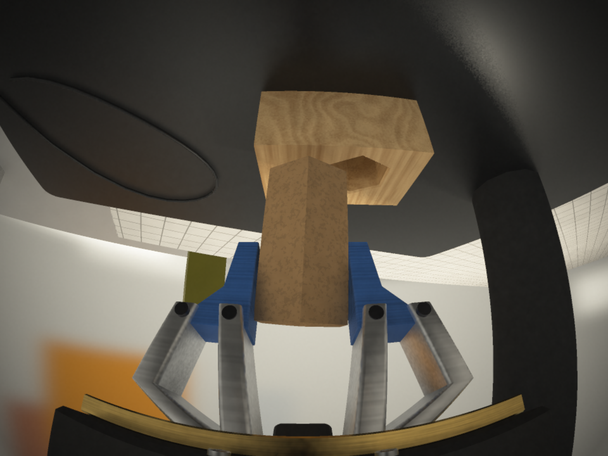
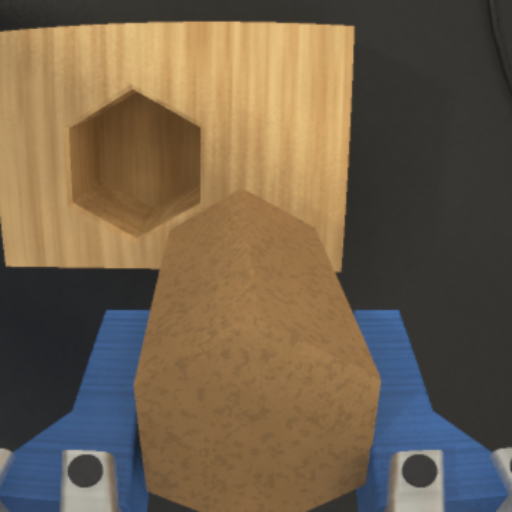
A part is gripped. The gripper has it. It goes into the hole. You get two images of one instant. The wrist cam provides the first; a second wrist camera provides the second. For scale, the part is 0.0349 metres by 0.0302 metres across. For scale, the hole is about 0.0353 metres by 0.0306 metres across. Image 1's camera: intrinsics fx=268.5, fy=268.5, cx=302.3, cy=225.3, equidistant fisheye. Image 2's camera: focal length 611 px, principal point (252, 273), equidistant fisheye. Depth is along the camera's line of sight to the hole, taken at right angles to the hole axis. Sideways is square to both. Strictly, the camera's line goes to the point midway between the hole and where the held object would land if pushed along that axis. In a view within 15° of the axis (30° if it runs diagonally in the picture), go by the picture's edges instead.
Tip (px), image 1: (307, 181)
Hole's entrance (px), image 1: (355, 176)
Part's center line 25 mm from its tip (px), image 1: (305, 236)
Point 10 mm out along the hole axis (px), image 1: (357, 193)
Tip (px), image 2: (242, 267)
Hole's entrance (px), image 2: (133, 166)
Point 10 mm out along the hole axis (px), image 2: (124, 175)
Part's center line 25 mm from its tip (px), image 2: (247, 322)
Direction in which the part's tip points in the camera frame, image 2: [-0.05, -0.39, 0.92]
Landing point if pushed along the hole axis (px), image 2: (243, 245)
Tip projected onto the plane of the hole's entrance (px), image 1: (307, 153)
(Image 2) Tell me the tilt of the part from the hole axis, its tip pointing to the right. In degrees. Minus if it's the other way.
-3
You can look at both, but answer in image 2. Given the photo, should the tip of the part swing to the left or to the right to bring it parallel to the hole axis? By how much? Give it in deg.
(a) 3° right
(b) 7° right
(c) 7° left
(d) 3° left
a
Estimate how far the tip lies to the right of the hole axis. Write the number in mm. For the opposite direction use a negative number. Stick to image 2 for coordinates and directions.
+30.6
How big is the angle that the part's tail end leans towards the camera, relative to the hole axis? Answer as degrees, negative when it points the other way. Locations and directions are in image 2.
-1
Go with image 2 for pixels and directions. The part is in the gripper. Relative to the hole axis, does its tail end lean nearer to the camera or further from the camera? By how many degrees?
1° further
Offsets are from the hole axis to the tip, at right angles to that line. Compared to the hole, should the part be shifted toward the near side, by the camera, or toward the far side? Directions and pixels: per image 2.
Toward the near side, 8.3 mm.
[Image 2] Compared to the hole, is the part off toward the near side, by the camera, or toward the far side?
Toward the far side, 8.3 mm.
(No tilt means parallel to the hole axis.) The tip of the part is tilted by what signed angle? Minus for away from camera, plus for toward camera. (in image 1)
-2°
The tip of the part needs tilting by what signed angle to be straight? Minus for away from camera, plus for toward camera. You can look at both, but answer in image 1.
+2°
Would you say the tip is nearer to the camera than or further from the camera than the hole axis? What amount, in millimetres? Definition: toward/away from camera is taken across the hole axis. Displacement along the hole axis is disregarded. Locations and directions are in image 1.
22.5 mm nearer
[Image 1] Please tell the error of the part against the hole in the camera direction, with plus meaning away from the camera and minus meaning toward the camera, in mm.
-22.5 mm
